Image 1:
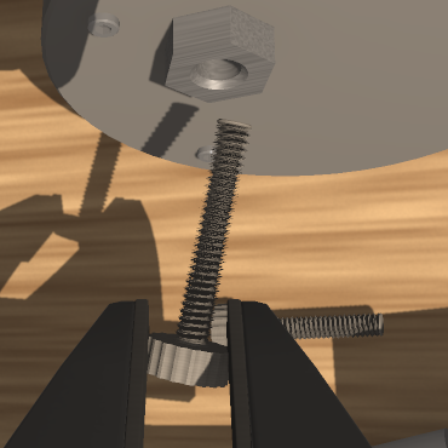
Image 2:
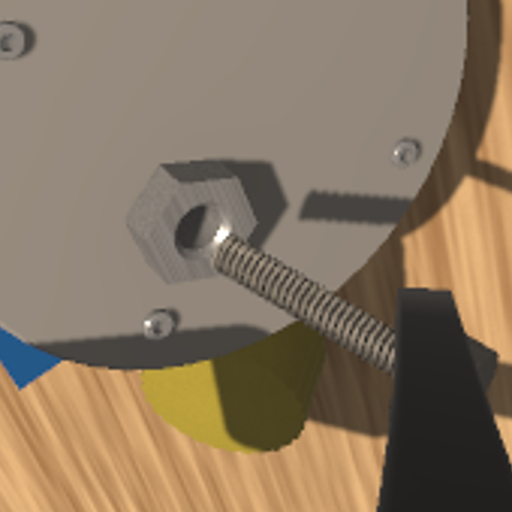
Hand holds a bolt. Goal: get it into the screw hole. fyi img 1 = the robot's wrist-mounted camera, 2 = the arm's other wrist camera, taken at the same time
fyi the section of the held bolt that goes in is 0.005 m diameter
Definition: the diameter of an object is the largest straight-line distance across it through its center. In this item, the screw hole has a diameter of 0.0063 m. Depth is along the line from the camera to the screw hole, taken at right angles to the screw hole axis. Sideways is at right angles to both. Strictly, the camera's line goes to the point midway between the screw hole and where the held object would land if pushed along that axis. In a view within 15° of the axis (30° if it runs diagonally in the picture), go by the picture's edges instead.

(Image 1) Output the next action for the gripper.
Tilt the bolt's tail end 12° right and 23° towards the camera, pivoting on its leading end. Shift the bolt 2 mm left and 2 mm away from the camera. Then guide it straight in.
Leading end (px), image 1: (234, 122)
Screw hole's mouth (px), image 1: (218, 74)
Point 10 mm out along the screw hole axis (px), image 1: (219, 139)
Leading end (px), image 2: (223, 251)
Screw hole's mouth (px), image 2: (202, 231)
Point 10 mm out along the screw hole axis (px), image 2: (242, 268)
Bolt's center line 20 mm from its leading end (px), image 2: (360, 333)
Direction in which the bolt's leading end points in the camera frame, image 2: [-0.82, -0.45, 0.34]
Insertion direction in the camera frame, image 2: [-0.57, -0.42, 0.71]
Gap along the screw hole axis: 8 mm
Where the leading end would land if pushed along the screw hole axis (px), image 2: (190, 220)
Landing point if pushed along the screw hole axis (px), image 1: (233, 68)
